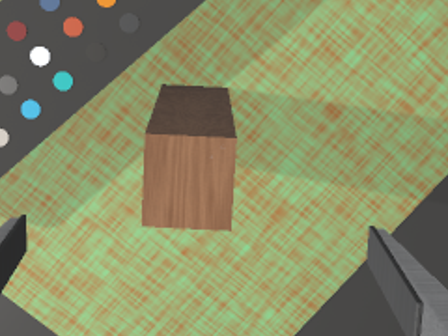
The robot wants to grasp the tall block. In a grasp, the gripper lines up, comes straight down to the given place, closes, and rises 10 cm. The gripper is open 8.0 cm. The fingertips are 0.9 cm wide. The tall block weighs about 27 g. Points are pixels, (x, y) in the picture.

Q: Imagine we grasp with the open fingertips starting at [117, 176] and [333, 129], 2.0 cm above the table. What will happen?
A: It's held firmly, and lifts cleanly.
